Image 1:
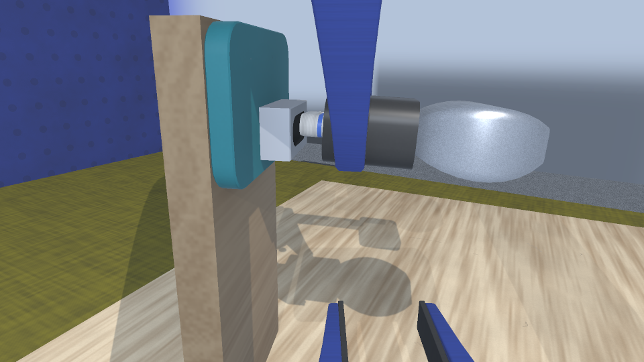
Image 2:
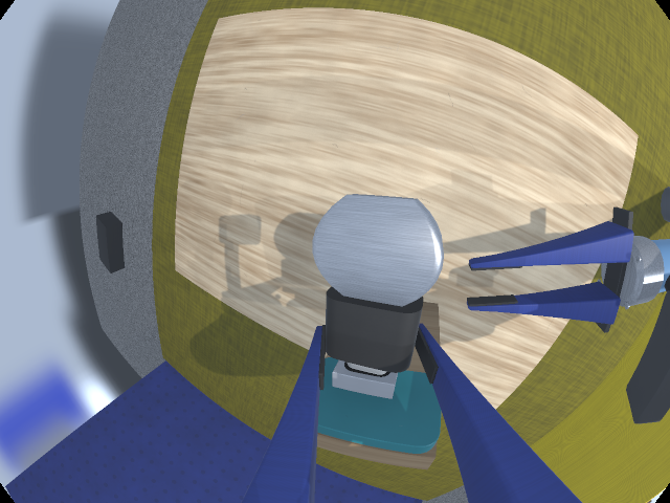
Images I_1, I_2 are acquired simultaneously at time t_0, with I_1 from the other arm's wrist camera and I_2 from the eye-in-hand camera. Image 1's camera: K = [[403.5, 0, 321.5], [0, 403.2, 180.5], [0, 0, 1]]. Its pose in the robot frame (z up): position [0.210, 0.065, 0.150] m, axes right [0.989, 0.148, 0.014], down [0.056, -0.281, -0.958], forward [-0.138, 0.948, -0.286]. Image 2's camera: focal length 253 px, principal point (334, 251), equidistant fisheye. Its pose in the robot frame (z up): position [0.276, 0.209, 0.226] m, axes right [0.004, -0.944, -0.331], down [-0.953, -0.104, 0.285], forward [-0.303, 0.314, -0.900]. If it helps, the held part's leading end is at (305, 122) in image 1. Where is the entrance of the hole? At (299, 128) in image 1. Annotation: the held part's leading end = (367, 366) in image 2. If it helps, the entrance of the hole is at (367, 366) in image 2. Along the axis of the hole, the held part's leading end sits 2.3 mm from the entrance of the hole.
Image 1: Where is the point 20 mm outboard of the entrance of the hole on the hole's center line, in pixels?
(348, 130)

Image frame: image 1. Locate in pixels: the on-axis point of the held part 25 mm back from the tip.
(366, 127)

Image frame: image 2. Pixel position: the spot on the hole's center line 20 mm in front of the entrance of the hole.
(370, 338)

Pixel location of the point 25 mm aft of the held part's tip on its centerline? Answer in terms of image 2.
(371, 328)

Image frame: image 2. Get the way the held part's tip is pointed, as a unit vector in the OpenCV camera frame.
[-0.03, 0.96, 0.27]

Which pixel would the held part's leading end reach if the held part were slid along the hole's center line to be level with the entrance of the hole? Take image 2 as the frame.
(366, 369)

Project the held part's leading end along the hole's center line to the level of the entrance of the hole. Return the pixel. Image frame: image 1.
(299, 122)

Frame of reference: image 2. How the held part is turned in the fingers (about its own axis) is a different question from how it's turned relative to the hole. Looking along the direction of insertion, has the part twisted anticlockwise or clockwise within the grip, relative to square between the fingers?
clockwise

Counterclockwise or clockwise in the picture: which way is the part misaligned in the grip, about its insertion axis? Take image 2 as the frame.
clockwise

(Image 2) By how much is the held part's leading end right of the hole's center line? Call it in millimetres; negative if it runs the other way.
0

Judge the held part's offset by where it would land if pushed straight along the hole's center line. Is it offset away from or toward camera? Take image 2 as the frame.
Toward

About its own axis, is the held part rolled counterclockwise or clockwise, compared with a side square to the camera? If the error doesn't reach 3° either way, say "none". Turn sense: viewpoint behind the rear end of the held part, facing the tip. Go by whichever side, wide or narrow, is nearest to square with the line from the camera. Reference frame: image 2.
clockwise

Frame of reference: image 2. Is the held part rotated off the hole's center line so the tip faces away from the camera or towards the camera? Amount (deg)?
2° towards

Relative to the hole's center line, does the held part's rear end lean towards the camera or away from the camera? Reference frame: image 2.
away

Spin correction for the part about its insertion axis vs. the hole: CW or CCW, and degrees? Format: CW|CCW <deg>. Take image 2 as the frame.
CCW 3

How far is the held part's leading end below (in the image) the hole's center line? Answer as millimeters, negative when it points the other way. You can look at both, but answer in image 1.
-2

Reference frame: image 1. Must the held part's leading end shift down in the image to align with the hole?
yes
